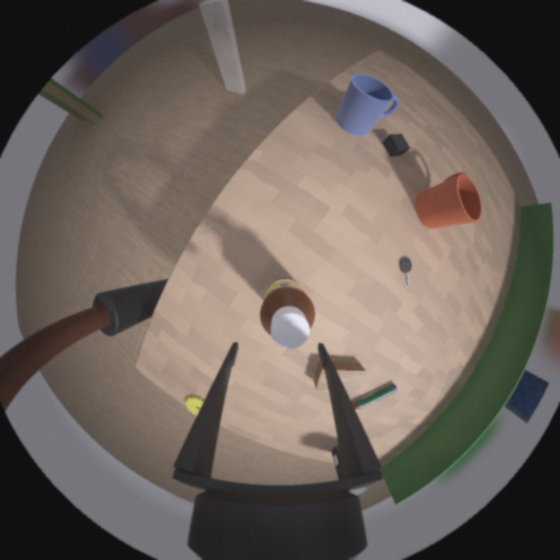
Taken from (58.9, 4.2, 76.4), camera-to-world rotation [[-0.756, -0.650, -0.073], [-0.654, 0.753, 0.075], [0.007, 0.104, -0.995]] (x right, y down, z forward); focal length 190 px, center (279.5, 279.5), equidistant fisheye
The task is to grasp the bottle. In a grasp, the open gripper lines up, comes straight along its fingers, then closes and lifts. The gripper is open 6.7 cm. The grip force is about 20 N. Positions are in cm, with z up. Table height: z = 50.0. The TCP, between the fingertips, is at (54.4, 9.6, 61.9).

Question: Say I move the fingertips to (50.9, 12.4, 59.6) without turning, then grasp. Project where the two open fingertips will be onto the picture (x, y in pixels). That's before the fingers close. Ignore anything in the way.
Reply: (253, 373) and (317, 372)

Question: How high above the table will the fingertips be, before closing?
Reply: 9.6 cm

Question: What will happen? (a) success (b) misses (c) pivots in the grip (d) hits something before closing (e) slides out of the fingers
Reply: b

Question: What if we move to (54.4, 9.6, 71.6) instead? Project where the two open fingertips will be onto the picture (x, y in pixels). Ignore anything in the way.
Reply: (196, 434) and (356, 435)

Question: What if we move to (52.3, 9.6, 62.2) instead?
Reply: (257, 360) and (334, 359)

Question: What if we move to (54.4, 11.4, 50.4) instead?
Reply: (246, 318) and (293, 319)

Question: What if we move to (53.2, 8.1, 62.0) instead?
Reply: (260, 341) and (339, 340)
